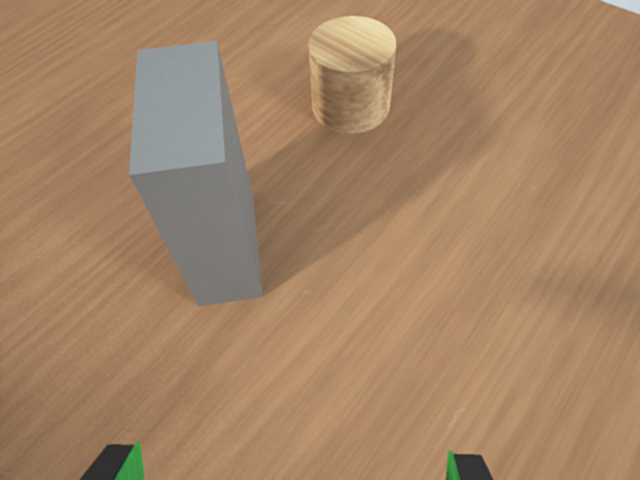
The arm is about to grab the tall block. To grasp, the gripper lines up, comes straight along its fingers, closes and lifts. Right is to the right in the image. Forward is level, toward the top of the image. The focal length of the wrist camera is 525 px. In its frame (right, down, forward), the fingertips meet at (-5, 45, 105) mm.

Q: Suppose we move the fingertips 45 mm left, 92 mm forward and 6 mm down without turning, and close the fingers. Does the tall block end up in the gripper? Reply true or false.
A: true

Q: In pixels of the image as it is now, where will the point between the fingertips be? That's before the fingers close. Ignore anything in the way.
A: (155, 148)
